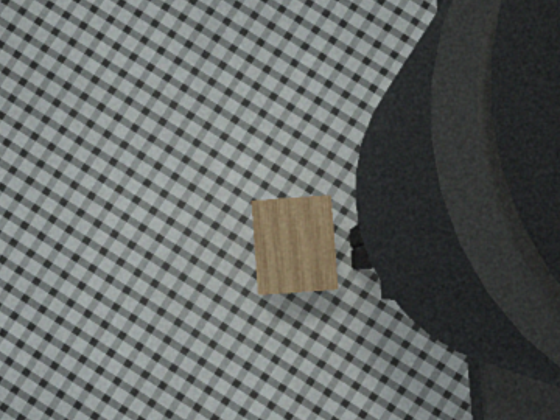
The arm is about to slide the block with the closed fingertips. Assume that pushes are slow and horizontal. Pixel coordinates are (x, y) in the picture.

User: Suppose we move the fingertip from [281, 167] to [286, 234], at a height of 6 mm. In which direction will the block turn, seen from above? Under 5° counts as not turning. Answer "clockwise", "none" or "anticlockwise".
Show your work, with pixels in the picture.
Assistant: In the picture, it goes mostly down.
The center of mass is at [290, 250]. Projected to the push's height, it's at [287, 253].
The push's line passes through the center of mass.
Pushing down, through the center of mass, slides it with almost no turn.
Answer: none
